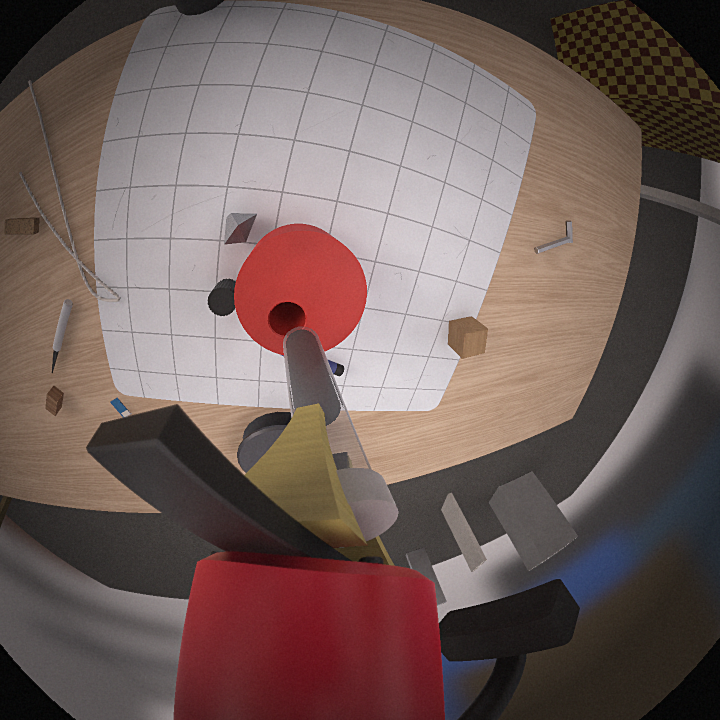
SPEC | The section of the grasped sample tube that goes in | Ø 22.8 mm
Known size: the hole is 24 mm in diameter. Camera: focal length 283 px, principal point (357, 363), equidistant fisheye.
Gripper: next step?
Tilt the grasped sample tube's rear end 2° left and 3° away from the camera, pivoting on its tip. Move the grasped sample tube 7.4 mm left and 10.2 mm towards the camera. Then push it straight in.
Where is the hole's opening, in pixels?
(287, 319)
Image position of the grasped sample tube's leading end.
(301, 343)
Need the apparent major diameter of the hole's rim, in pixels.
37
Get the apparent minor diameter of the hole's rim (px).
34
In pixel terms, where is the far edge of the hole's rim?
(289, 336)
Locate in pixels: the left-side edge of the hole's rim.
(269, 321)
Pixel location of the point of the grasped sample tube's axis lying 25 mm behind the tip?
(305, 362)
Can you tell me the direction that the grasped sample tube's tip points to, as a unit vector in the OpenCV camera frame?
[-0.27, -0.48, 0.84]
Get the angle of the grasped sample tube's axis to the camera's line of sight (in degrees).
25
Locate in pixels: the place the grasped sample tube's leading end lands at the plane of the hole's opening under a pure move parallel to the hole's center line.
(299, 332)
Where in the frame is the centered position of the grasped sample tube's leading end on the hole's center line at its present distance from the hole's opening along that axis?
(287, 329)
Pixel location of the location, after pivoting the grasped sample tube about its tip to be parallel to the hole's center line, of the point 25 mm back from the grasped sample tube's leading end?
(304, 364)
